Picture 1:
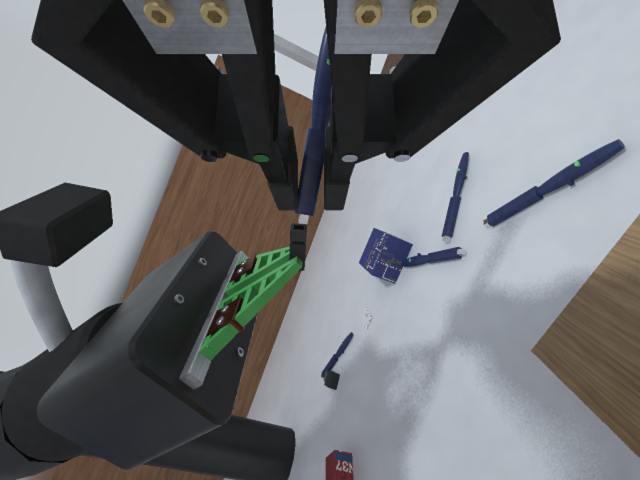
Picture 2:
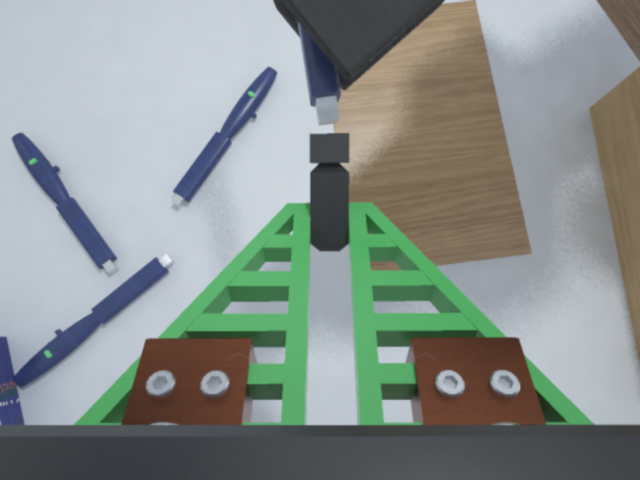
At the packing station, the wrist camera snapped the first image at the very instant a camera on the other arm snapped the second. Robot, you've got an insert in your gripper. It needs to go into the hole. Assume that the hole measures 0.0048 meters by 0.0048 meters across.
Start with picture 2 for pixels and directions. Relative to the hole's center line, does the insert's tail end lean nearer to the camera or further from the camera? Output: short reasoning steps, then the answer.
Tip at (328, 122)
10 mm back along its center line: (321, 74)
If it were straight, that would be at (328, 72)
The difference has a component of 1.1 px further from the camera
At about 0.98 px/mm, that's 1.1 / 0.98 = 1.1 mm
Its tail end leans asin(1.1 / 10) = 6° that way, so its tip points nearer to the camera
So: Further
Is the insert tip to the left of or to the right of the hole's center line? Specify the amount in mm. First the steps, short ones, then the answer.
Tip at (328, 122), hole at (329, 134)
Gap along the axis ≈ 2.6 mm
Pushed straight in, it lands at (328, 135)
Its miss has a component of 0.4 px to the left
Scale that way ≈ 4.83 px/mm
Offset = 0.4 / 4.83 = 0.1 mm
So: 0.1 mm left
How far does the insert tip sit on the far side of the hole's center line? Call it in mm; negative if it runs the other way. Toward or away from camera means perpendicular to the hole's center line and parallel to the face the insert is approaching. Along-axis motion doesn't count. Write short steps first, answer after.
Picture 2: tip at (328, 122), hole at (329, 134)
Picture 1: tip at (302, 222), hole at (298, 227)
Let g be the gap along the axis, d the offset away from picture 2's camera, and s the offset to the right in picture 2
s ≈ -0.1 mm
In picture 2 it looks 2.5 mm out along the axis: 1.0 g - 0.07 d = 2.5
In picture 1 it looks 1.7 mm across the axis (right is positive): 1.0 d - 0.04 s = 1.7
Solving: g = 2.6 mm, d = 1.7 mm
So: 1.7
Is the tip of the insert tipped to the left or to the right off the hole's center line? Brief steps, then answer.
Tip at (328, 122)
10 mm back along its center line: (321, 74)
If it were straight, that would be at (328, 72)
The difference has a component of 7.2 px to the left
At about 4.85 px/mm, that's 7.2 / 4.85 = 1.5 mm
Its tail end leans asin(1.5 / 10) = 9° that way, so its tip points to the right
So: Right
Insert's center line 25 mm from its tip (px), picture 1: (311, 170)
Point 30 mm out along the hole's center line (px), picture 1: (301, 165)
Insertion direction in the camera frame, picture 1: [-0.07, 0.89, 0.45]
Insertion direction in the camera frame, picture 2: [0.01, 0.99, 0.15]
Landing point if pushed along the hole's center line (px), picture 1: (302, 227)
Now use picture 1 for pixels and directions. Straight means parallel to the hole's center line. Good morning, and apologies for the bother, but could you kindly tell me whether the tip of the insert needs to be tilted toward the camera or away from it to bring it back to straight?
Away
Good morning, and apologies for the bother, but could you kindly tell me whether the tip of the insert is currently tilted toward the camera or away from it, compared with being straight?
Toward
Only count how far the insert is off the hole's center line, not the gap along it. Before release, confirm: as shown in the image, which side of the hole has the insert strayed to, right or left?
Right
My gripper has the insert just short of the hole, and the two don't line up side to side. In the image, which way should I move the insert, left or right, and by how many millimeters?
Left, 1.7 mm
